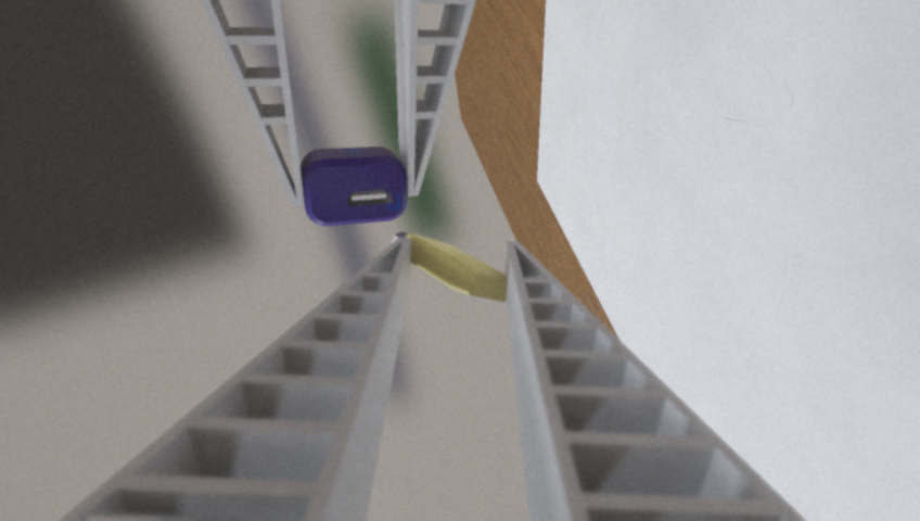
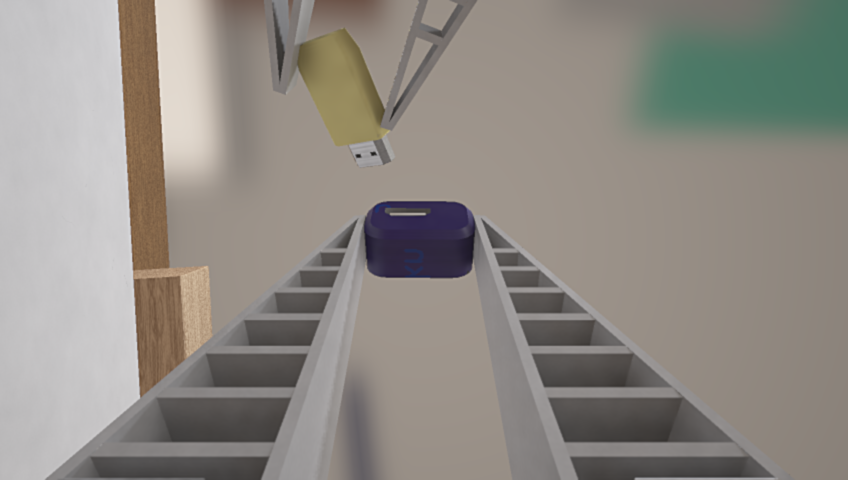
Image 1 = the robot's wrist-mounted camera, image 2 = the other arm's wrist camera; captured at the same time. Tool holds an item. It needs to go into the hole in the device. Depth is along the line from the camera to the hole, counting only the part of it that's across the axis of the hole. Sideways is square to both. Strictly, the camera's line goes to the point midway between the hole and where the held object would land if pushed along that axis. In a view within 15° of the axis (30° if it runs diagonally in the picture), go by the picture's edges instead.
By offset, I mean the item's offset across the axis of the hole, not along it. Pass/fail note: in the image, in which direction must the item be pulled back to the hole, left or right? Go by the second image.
Right
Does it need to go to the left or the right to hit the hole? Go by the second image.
right
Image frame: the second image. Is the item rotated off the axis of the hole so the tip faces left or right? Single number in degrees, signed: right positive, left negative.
+20
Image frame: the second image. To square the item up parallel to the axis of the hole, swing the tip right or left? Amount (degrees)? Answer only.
20 degrees left
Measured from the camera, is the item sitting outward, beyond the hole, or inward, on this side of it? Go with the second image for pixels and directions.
Outward
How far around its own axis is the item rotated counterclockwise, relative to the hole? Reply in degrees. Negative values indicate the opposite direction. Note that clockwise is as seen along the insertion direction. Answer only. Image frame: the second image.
-27
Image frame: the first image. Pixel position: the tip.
(410,240)
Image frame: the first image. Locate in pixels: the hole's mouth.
(369,197)
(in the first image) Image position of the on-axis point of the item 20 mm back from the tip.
(447,262)
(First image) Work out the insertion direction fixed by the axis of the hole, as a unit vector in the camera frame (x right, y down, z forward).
[-0.31, -0.42, 0.85]
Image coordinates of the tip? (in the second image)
(374,163)
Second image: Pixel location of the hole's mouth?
(407,211)
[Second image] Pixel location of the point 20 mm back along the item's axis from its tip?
(348,104)
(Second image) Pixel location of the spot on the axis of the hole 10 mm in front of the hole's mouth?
(407,182)
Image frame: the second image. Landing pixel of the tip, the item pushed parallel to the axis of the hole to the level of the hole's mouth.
(376,195)
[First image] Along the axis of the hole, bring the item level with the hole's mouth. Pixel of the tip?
(402,228)
